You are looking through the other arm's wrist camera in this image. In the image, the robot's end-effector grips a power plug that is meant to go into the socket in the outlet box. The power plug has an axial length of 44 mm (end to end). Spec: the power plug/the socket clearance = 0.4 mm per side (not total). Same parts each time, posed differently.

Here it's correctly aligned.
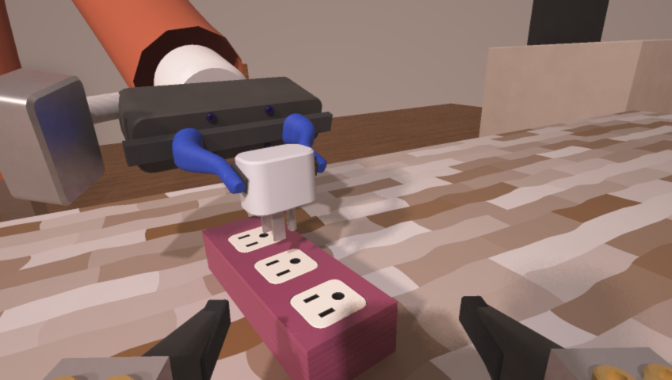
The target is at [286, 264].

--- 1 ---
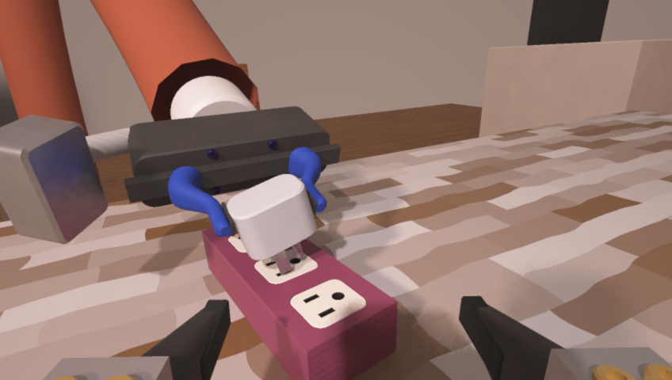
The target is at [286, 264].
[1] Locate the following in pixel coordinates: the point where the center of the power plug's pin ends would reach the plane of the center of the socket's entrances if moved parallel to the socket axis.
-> [290, 267]
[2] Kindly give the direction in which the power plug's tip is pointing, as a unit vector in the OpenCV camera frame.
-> [0.21, 0.82, 0.53]
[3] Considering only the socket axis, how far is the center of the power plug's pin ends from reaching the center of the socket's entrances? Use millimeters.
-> 4.4 mm

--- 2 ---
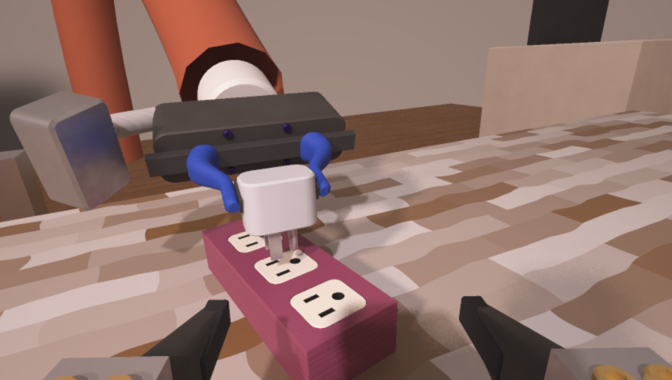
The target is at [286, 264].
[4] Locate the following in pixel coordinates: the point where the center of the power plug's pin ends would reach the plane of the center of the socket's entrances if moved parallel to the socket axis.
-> [285, 266]
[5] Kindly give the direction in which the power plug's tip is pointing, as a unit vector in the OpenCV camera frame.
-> [0.04, 0.93, 0.36]
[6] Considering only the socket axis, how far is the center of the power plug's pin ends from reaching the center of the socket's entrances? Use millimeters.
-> 9.2 mm

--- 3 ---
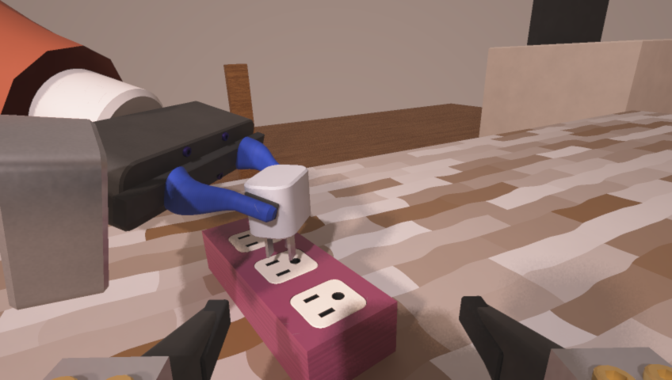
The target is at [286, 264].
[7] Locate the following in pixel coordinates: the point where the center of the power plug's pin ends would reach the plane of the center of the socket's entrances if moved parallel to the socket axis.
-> [286, 264]
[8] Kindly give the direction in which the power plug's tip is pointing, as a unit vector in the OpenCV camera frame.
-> [0.04, 0.93, 0.36]
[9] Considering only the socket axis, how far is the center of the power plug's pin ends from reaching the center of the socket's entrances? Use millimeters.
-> 8.1 mm

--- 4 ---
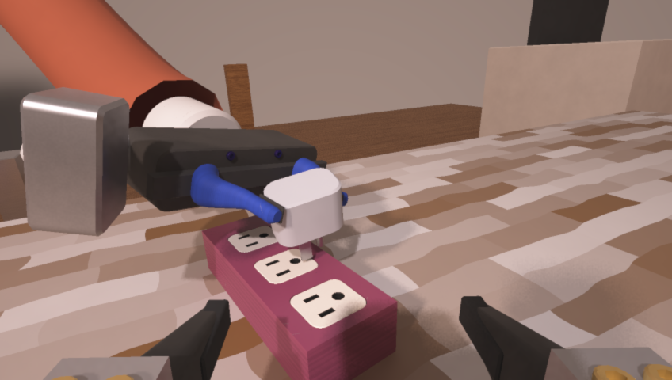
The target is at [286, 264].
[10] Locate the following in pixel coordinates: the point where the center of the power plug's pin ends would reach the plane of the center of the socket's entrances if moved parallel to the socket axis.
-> [311, 256]
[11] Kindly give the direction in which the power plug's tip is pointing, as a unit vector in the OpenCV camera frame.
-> [0.07, 0.79, 0.61]
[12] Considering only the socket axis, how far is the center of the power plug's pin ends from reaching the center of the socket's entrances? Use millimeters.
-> 5.2 mm

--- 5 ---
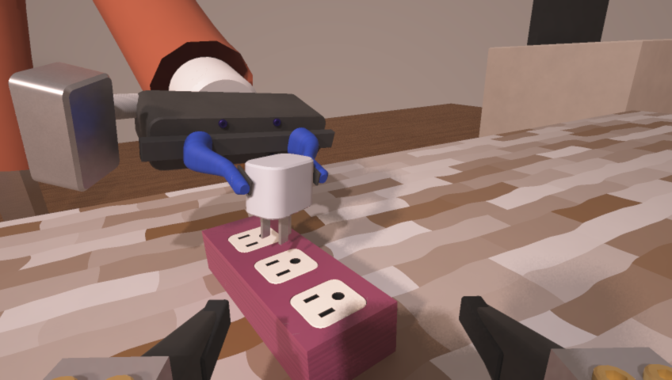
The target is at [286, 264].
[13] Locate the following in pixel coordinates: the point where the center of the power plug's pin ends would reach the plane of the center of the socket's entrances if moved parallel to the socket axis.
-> [282, 256]
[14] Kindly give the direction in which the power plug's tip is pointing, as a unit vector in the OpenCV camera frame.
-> [-0.04, 0.95, 0.30]
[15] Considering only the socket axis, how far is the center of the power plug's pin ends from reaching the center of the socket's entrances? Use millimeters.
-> 12.9 mm

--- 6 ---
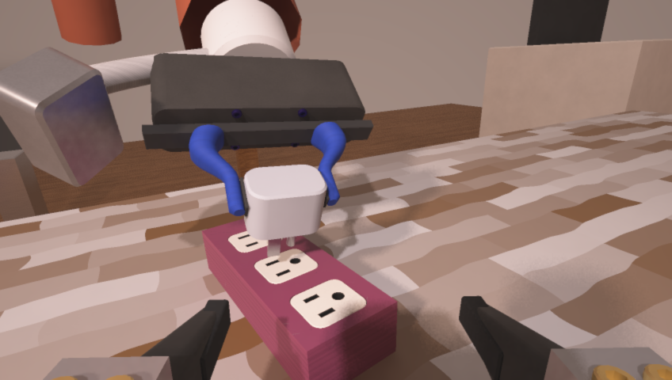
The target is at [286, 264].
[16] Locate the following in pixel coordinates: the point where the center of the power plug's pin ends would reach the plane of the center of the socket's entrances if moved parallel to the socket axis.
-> [282, 265]
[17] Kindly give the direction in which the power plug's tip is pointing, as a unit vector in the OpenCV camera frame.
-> [-0.15, 0.78, 0.60]
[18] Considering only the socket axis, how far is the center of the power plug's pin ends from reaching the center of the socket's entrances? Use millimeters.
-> 12.4 mm

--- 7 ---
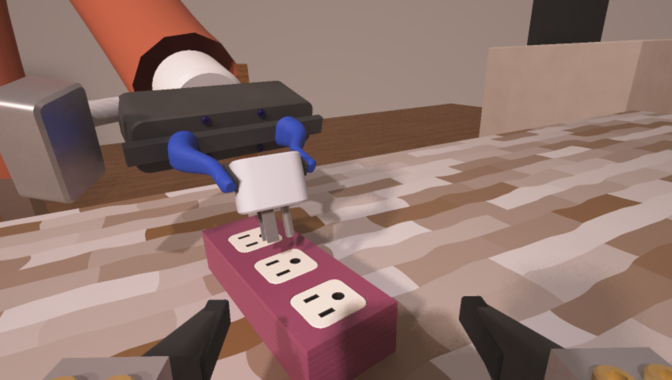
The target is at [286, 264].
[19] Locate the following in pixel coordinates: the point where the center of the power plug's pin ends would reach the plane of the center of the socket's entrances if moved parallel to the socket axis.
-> [282, 265]
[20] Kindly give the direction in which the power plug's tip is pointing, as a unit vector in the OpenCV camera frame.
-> [0.19, 0.98, 0.04]
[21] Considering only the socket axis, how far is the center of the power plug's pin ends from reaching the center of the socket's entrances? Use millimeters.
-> 16.3 mm
